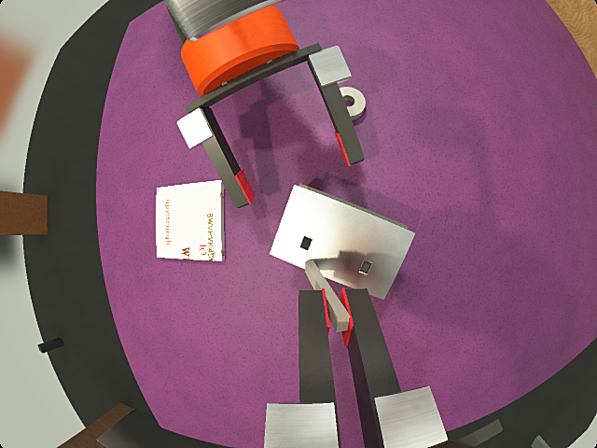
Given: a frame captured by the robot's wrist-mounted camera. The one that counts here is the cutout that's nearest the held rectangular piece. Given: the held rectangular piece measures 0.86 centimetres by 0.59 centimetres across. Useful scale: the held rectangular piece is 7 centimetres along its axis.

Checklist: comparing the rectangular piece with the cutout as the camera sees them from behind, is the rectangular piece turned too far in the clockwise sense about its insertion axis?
No
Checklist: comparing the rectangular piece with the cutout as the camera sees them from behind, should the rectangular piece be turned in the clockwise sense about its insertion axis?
Yes
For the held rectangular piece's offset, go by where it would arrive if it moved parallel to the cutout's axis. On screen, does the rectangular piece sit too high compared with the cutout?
No
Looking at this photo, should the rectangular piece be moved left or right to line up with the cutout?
It should be moved left.
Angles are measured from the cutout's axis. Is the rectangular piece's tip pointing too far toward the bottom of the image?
No
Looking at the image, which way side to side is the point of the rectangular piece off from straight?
Left
